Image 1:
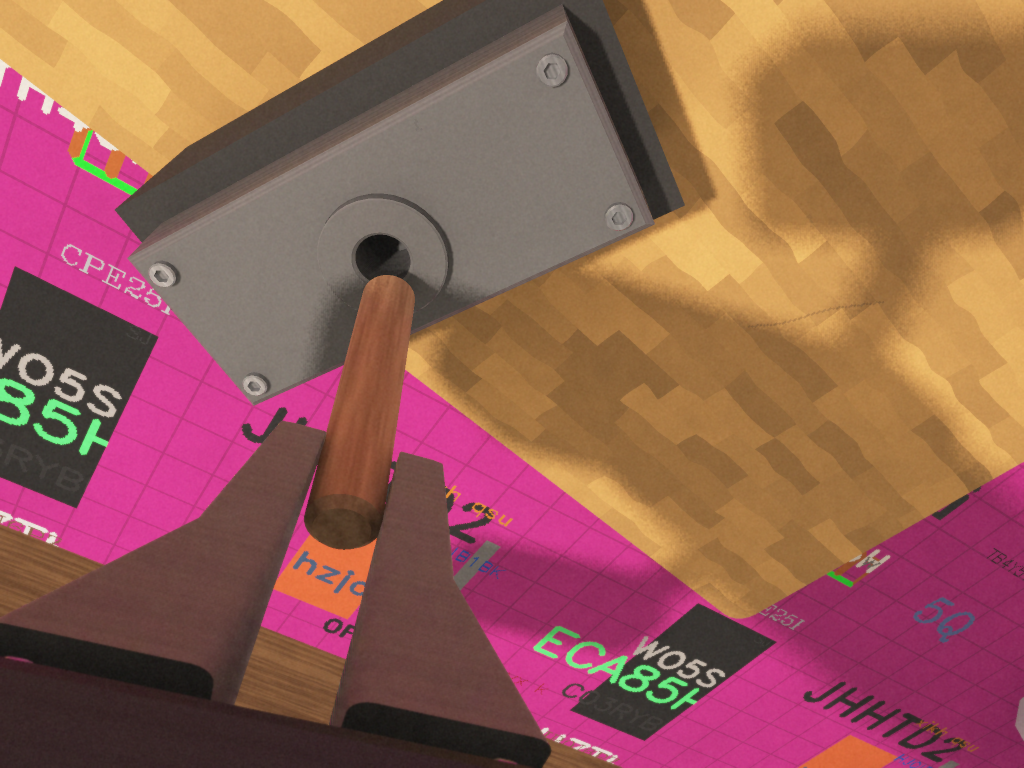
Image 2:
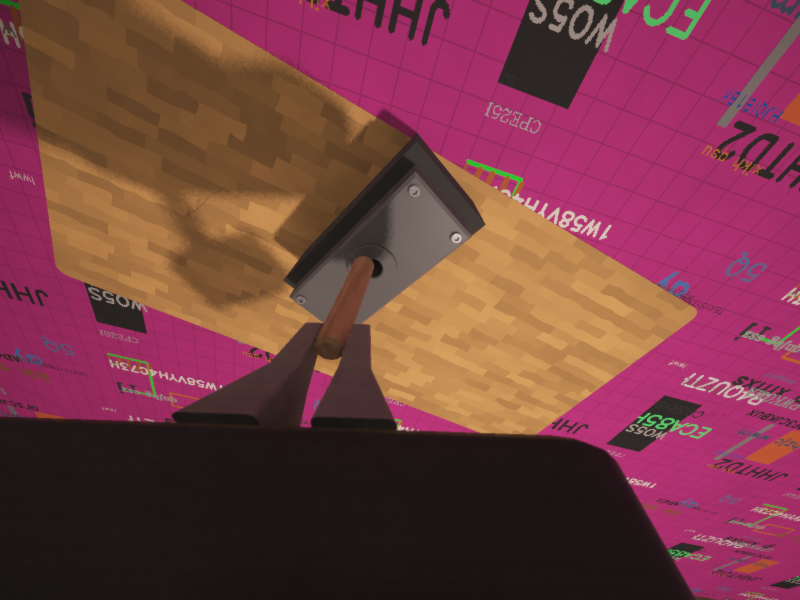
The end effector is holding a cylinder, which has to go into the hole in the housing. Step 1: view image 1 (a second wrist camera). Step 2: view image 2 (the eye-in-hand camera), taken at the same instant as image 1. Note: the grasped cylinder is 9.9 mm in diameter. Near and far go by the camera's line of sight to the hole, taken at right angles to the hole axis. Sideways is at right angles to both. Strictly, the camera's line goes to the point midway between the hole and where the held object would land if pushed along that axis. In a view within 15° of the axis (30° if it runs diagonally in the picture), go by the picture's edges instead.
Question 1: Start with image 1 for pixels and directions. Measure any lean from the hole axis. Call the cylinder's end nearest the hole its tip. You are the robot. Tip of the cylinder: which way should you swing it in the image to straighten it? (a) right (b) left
a
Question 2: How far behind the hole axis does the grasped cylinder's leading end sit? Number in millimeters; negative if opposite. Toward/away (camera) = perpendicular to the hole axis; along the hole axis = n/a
4
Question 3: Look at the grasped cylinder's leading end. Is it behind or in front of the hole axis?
Behind
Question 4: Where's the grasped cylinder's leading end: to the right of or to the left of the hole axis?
Right
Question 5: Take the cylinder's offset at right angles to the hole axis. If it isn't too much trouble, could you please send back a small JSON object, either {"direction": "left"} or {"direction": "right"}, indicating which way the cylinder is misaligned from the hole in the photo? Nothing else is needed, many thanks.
{"direction": "right"}
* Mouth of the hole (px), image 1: (382, 261)
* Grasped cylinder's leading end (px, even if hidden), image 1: (389, 295)
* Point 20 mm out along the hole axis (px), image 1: (365, 312)
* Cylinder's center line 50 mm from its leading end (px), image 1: (354, 468)
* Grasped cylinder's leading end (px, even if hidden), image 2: (364, 264)
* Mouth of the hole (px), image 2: (371, 268)
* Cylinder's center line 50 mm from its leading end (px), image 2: (337, 328)
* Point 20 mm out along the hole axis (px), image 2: (366, 289)
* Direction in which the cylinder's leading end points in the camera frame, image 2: [0.09, -0.54, 0.83]
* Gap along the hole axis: 4 mm
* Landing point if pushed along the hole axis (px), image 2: (365, 260)
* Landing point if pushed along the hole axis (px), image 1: (392, 285)
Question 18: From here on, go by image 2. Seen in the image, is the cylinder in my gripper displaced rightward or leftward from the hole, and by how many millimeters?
Leftward, 4 mm
